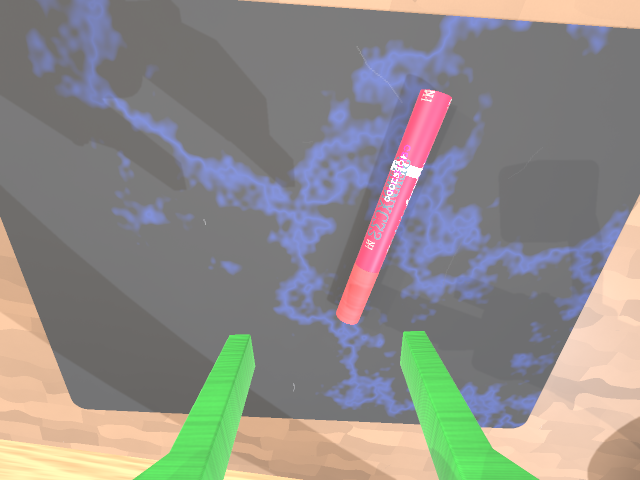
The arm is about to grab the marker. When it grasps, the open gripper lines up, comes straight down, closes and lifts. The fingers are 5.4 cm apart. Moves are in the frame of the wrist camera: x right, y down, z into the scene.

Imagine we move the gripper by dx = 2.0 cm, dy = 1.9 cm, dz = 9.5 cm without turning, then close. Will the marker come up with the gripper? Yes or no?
No
